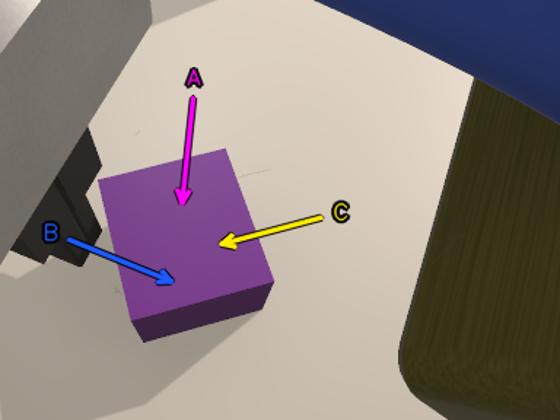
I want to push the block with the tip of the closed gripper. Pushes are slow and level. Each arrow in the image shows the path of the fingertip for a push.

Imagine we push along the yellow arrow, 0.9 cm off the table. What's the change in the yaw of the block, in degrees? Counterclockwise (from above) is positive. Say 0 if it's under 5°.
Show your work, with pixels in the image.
The push goes from [320, 217] to [222, 243].
In the image, it goes mostly left.
The center of mass is at [183, 247]. Projected to the push's height, it's at [184, 256].
The push's line passes through the center of mass.
Pushing left, through the center of mass, slides it with almost no turn.
Answer: 0
